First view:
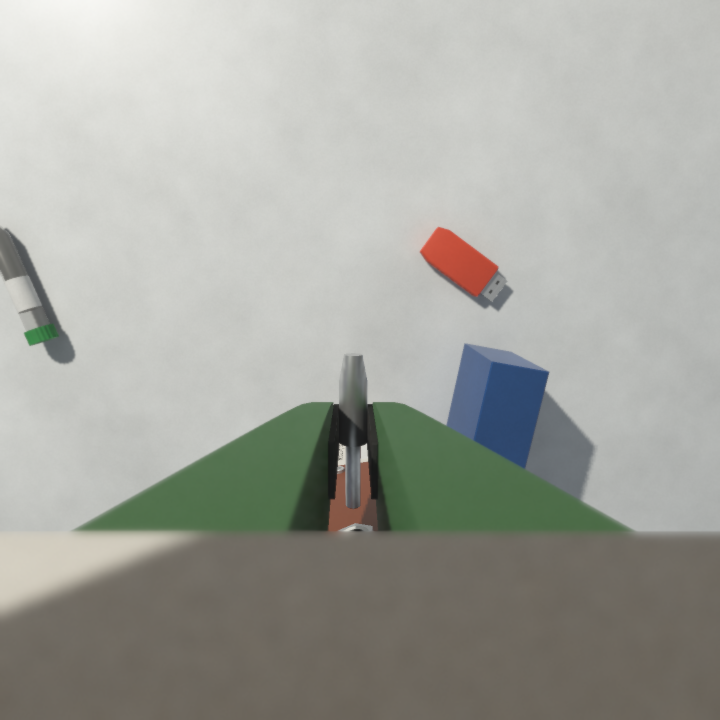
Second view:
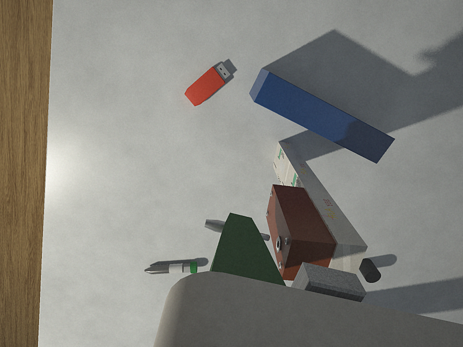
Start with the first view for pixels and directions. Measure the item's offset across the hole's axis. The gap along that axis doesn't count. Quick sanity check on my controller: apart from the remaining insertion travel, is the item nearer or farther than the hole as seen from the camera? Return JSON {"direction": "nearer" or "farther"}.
{"direction": "farther"}
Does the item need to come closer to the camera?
Yes.
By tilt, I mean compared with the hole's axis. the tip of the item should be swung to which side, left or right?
right
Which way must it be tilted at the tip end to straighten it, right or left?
right
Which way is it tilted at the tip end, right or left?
left
